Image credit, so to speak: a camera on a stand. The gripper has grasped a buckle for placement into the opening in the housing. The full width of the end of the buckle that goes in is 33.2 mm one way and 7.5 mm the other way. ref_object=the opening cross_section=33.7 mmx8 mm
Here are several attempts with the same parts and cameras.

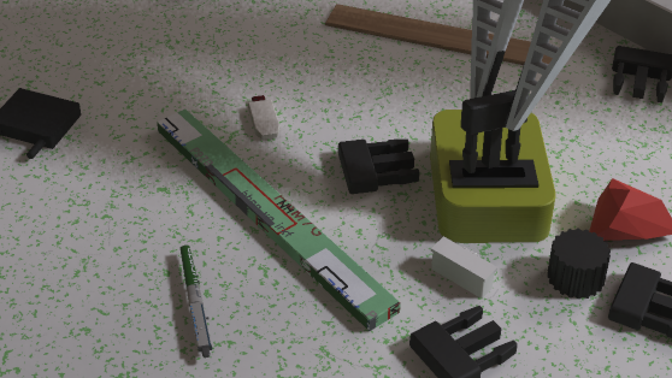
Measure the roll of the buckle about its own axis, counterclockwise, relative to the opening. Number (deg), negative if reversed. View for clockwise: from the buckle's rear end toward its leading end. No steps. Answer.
23
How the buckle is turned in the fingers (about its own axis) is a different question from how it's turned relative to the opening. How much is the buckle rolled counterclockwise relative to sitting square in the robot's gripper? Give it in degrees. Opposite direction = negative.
-27
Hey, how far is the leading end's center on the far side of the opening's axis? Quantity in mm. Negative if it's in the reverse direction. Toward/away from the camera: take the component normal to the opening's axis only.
2.8
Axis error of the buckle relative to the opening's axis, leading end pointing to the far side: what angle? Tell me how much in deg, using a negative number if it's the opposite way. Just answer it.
-11

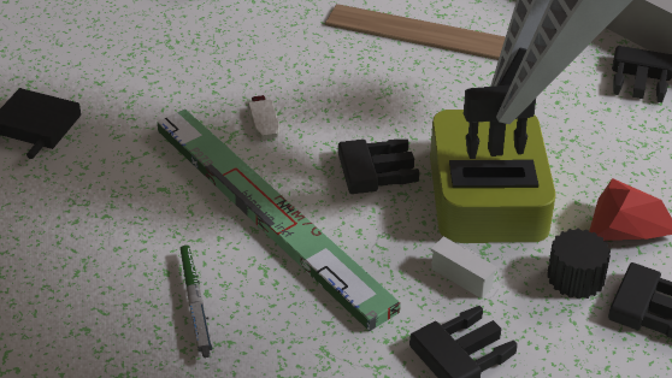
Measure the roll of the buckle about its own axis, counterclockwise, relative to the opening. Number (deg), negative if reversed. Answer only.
8
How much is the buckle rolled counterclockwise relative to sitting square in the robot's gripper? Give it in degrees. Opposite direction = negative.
0
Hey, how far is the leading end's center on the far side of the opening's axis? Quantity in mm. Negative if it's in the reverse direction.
7.6
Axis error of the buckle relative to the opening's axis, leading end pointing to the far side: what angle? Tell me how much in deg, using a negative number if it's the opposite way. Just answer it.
-4

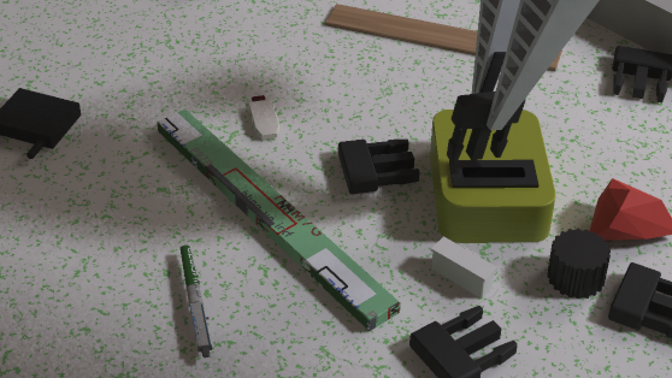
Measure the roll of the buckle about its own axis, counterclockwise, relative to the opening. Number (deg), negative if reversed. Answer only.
20
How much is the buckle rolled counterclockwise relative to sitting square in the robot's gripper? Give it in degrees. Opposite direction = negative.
0
